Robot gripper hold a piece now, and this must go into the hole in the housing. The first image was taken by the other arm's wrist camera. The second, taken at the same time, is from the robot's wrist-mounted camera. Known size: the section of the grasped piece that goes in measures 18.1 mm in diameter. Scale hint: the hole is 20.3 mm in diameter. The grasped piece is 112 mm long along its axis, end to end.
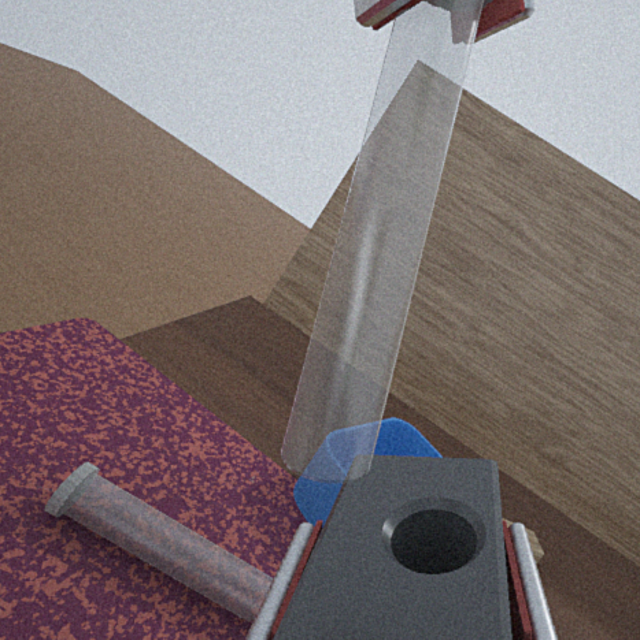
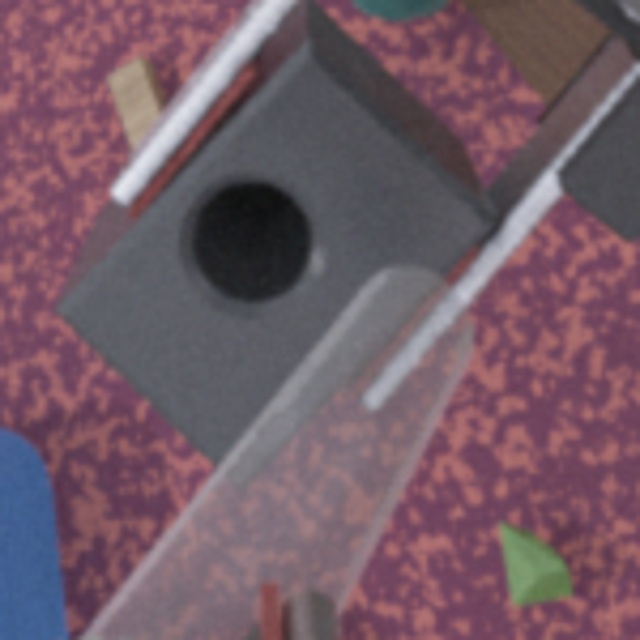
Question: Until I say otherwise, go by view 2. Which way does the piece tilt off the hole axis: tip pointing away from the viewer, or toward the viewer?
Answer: away
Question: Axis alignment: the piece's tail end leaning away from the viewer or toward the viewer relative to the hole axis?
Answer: toward
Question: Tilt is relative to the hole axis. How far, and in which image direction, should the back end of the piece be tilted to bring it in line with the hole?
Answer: 17° to the right
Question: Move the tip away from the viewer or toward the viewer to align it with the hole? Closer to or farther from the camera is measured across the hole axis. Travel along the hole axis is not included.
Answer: toward
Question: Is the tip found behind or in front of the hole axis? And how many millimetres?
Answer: 5 mm behind
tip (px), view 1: (325, 463)
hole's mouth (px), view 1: (433, 531)
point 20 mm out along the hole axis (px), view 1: (433, 449)
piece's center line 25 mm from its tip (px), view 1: (356, 340)
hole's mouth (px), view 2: (252, 245)
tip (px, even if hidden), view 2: (414, 326)
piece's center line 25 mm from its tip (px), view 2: (372, 391)
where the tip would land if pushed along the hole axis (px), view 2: (402, 270)
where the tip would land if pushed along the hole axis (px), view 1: (328, 576)
